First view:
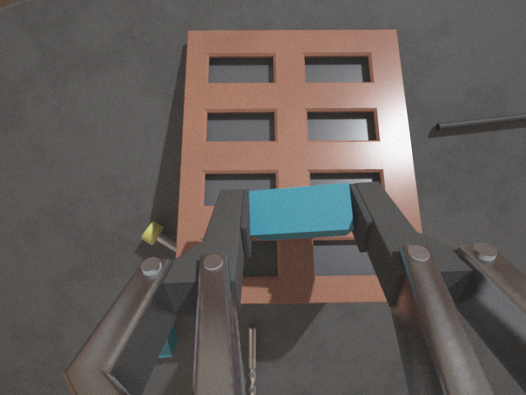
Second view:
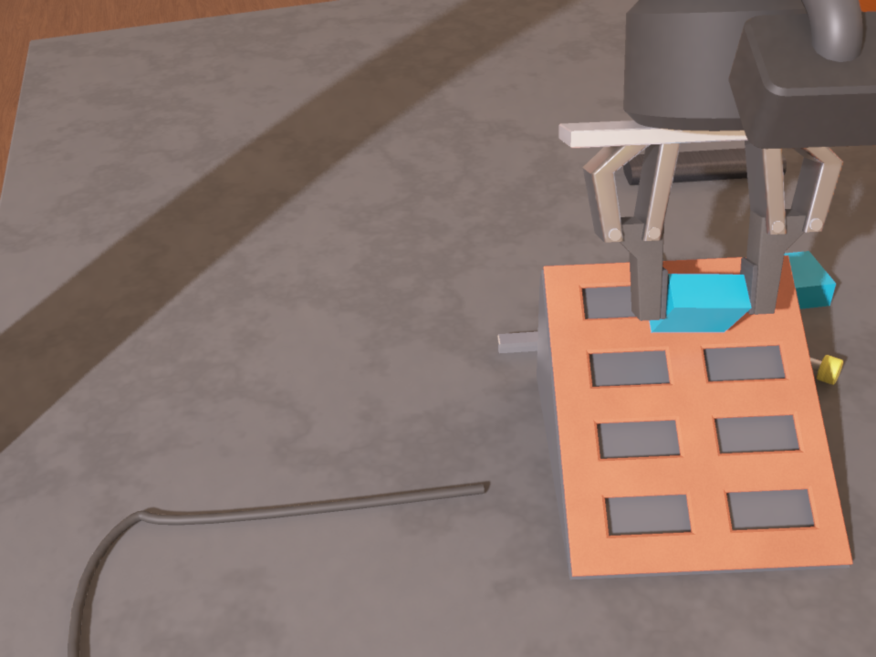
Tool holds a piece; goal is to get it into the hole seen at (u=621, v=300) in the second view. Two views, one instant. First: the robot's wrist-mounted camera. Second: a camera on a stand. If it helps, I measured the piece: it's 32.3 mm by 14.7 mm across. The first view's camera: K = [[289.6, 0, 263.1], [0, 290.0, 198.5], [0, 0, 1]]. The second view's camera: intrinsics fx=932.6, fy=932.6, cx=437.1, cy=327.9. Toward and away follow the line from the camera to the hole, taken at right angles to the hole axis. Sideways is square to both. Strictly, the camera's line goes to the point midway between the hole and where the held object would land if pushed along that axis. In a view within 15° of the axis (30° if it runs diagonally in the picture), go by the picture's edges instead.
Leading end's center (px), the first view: [302, 219]
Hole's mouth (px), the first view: [352, 257]
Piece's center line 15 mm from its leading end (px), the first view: [300, 214]
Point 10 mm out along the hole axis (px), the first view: [359, 257]
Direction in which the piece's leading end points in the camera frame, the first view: [0.18, 0.20, 0.96]
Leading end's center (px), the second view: [684, 316]
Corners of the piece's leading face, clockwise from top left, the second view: [645, 300], [717, 300], [724, 332], [651, 332]
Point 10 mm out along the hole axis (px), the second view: [624, 290]
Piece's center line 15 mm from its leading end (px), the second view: [699, 301]
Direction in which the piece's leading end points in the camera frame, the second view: [-0.16, 0.40, 0.90]
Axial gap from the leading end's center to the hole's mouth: 13.4 mm
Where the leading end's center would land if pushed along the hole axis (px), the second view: [678, 329]
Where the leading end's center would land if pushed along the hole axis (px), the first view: [298, 224]
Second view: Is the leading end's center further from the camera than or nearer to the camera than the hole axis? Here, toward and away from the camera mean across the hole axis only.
Nearer
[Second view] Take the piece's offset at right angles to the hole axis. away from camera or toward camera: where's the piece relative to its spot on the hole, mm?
toward camera, 1.8 mm
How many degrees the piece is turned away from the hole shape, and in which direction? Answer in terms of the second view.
1.9° counterclockwise
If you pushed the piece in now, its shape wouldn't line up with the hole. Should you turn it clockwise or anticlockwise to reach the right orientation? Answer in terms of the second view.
Turn it clockwise.
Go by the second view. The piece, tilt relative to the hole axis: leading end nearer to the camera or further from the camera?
Nearer
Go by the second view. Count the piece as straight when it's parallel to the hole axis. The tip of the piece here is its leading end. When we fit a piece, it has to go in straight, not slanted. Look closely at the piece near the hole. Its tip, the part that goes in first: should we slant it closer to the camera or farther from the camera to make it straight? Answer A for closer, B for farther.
B
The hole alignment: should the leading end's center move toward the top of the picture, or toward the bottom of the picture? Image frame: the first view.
Down
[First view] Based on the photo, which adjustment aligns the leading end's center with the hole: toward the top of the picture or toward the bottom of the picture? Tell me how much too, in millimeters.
14.5 mm down
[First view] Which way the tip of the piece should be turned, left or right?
It should be turned to the left.
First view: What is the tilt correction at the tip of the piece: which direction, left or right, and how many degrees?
Left, 10.4°
